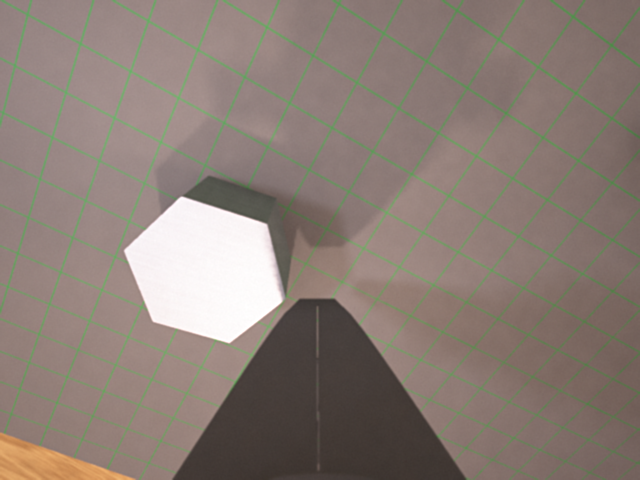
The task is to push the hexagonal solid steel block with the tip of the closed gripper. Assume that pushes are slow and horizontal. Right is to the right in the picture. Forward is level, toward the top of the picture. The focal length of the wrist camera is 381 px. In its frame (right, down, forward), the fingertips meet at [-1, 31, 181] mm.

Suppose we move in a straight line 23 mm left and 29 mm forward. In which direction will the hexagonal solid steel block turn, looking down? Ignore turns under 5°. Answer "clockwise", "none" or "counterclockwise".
counterclockwise

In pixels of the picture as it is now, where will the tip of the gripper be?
[265, 247]

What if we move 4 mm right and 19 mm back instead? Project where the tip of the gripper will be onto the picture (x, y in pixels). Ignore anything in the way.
[325, 337]

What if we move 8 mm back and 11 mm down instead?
[316, 306]

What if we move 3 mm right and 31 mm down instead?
[322, 276]

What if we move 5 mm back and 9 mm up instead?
[317, 324]

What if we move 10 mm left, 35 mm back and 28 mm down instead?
[299, 331]

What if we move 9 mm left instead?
[298, 304]
